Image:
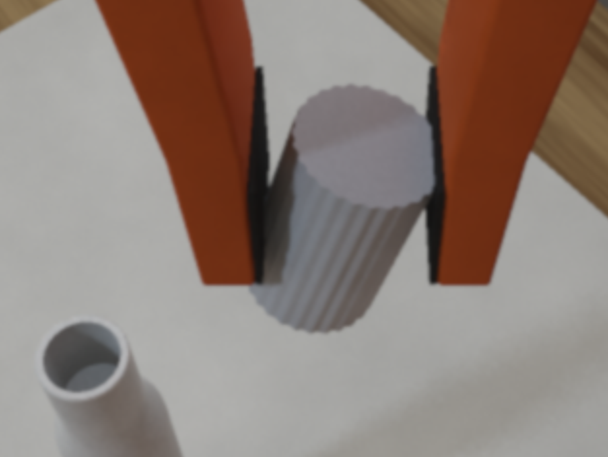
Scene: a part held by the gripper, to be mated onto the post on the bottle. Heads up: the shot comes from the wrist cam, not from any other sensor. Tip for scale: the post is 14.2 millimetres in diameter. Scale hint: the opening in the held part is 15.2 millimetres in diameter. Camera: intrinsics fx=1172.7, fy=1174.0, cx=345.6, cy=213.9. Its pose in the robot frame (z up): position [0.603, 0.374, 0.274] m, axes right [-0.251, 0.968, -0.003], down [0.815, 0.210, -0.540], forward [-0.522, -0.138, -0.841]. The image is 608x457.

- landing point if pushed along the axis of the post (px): (312, 302)
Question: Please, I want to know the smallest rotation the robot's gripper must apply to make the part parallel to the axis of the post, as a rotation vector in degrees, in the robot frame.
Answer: [14, 8, 0]
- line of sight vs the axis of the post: 29°
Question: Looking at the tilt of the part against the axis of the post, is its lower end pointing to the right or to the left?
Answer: left
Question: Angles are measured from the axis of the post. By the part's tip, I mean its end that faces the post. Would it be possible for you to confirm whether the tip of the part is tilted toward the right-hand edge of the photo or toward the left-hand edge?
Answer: It is tilted toward the left-hand edge.
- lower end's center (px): (310, 274)
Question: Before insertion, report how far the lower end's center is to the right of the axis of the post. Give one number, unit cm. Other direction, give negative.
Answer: 3.54
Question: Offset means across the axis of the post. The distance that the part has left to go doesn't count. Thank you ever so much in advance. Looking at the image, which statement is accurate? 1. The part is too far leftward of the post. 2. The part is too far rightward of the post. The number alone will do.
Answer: 2
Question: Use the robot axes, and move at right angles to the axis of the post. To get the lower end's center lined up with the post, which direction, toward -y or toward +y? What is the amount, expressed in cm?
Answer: -y, 3.08 cm
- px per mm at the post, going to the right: 6.9
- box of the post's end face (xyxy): [34, 314, 129, 400]
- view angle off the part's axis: 36°
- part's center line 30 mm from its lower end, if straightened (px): (303, 155)
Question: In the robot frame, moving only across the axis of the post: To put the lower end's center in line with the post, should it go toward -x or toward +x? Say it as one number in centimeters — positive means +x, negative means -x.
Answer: 1.73
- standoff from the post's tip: 0.88 cm
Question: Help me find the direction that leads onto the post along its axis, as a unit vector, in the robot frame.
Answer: [0.00, 0.00, -1.00]
